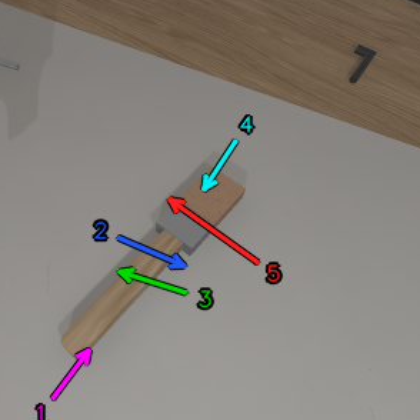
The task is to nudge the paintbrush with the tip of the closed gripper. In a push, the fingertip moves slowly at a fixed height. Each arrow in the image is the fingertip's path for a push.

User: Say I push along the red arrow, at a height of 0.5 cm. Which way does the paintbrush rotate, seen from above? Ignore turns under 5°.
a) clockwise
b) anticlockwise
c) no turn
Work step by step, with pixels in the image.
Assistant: The push goes from (257, 262) to (170, 200).
In the image, it goes mostly left.
The center of mass is at (166, 246).
The push's line passes above the center of mass.
Pushing left, above the center of mass, turns it counterclockwise.
Answer: b
